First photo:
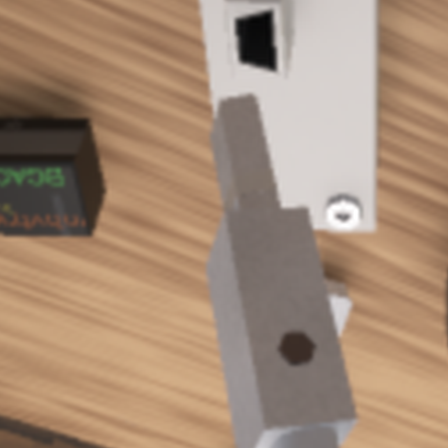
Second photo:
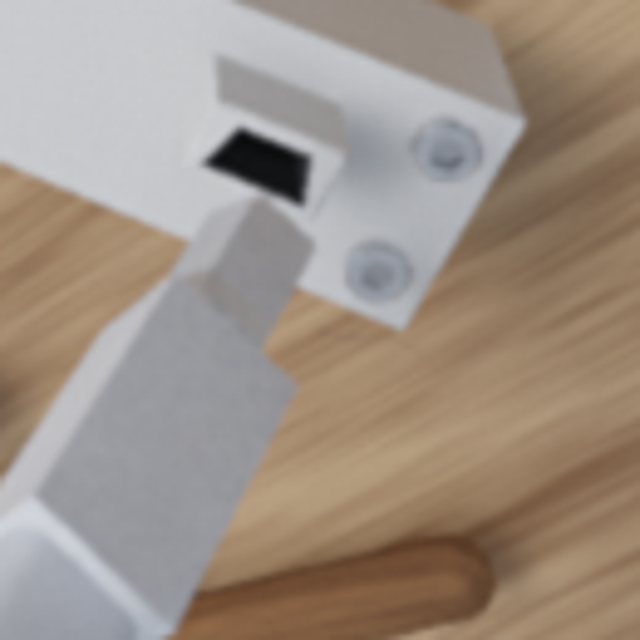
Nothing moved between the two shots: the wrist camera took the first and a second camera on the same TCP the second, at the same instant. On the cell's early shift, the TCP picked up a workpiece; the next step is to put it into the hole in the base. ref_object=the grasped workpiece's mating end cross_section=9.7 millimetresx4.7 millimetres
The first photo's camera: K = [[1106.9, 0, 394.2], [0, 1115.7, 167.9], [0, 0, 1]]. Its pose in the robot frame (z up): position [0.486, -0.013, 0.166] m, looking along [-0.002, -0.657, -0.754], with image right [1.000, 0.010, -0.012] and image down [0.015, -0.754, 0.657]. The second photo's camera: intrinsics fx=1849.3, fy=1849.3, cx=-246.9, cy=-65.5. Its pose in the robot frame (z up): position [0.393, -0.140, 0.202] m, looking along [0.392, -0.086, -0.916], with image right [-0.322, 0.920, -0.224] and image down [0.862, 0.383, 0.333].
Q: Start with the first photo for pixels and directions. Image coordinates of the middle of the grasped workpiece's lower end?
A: (230, 113)

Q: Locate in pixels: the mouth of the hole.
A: (256, 41)

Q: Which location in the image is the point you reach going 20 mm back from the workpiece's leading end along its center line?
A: (256, 244)

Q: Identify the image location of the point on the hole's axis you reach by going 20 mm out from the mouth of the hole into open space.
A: (239, 131)

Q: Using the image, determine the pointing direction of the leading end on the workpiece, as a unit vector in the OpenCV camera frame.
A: [-0.24, -0.81, 0.54]

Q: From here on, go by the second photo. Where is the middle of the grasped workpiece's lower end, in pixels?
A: (273, 227)

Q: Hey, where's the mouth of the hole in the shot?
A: (264, 163)

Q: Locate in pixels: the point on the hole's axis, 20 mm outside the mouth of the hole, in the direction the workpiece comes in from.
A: (270, 268)

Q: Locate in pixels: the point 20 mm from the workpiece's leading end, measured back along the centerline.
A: (193, 365)

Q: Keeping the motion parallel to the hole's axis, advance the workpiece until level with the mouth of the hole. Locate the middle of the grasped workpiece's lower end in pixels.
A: (268, 148)

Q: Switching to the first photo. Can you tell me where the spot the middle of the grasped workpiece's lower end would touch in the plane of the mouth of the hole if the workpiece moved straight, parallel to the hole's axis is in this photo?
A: (244, 43)

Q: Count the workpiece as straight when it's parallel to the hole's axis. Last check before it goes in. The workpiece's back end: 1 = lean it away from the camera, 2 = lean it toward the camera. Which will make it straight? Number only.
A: 2

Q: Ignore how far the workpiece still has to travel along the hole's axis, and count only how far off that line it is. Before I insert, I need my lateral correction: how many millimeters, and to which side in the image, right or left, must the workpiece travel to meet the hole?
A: 2 mm, right

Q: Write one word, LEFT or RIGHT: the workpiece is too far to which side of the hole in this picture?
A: LEFT

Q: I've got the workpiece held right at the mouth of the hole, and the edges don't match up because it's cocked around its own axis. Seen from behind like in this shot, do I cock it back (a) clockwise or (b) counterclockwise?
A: b

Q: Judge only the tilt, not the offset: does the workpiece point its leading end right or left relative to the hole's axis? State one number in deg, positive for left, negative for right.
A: 17.7

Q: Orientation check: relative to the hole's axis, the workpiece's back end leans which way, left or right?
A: Right
